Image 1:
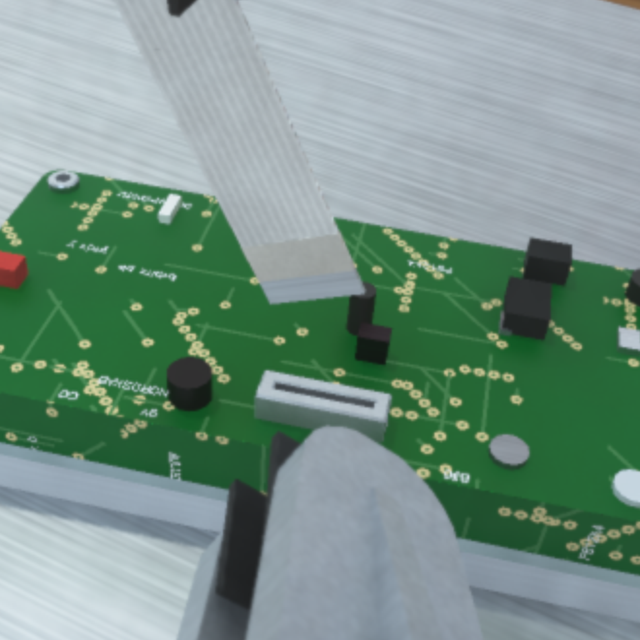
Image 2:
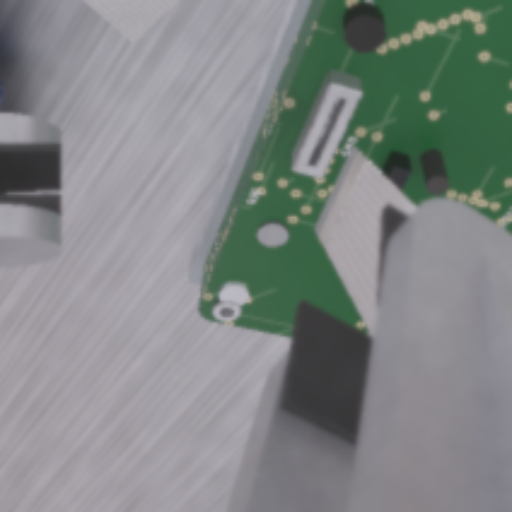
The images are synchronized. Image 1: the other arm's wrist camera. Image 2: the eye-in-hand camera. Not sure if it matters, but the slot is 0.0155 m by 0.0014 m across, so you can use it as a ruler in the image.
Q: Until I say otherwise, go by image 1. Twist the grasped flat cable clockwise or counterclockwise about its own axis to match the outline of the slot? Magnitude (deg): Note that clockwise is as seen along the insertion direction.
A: Counterclockwise, 6.6°

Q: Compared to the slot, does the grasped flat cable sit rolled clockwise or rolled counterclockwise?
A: Clockwise

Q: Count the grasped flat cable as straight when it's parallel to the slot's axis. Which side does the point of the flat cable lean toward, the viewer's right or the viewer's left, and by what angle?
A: The viewer's right, 25.5°

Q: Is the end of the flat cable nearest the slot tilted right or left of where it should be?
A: right

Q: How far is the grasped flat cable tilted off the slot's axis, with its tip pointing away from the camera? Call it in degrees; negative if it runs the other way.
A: -3.1

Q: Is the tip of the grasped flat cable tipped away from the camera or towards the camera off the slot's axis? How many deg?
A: Towards, 3.1°

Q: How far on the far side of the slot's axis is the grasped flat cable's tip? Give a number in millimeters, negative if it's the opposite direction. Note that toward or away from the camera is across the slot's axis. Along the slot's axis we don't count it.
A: 0.5

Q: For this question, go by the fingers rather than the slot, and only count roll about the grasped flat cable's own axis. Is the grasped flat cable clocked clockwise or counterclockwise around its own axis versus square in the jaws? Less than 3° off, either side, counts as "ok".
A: Counterclockwise
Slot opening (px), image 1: (324,394)
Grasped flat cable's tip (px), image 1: (316,297)
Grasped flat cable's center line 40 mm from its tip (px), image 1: (187,27)
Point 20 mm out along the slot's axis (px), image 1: (334,291)
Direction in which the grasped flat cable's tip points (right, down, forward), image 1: [0.36, 0.73, 0.58]
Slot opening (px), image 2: (326,134)
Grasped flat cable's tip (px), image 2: (335,188)
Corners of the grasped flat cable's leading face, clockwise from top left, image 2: (352,145), (356,147), (318,230), (314,229)
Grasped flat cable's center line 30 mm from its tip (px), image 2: (376,245)
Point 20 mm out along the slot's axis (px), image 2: (329,206)
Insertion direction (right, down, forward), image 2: [-0.10, -0.60, 0.80]
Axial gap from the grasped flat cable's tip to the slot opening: 18.3 mm
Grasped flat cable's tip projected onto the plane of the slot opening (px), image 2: (331,123)
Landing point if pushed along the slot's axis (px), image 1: (309,390)

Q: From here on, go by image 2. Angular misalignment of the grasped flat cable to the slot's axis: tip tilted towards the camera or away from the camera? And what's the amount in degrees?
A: Away, 24.1°

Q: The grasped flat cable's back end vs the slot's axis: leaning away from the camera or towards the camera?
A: Towards

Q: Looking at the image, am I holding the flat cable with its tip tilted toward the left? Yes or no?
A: Yes

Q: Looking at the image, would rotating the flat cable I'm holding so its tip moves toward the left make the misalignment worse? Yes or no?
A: Yes
